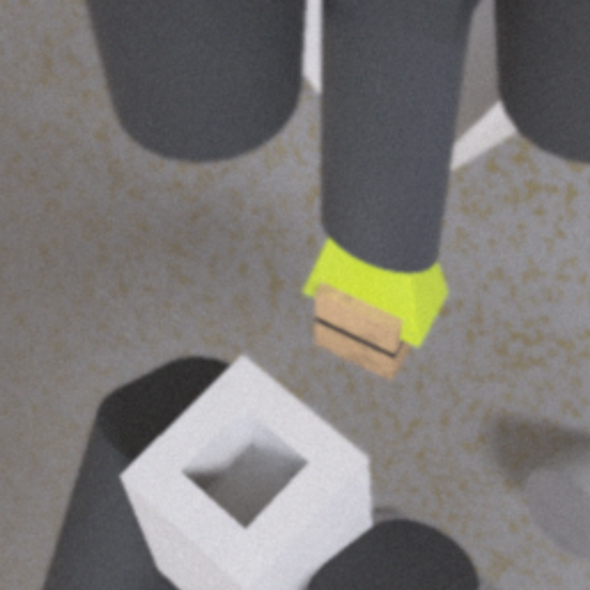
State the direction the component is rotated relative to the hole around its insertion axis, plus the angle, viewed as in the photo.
counterclockwise, 14°
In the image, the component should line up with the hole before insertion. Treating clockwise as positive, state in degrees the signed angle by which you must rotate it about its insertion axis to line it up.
+14°
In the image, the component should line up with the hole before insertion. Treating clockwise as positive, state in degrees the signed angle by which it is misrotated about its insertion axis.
-14°
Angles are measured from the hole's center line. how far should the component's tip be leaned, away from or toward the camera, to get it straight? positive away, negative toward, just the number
-3°
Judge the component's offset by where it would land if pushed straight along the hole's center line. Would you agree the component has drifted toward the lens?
No
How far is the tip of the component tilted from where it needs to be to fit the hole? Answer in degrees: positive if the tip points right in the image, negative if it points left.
-2°
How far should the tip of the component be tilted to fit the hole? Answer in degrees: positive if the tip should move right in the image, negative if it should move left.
+2°
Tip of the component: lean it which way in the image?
Right
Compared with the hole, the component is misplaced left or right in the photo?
Right
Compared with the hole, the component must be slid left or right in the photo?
Left
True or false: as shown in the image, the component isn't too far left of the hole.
True
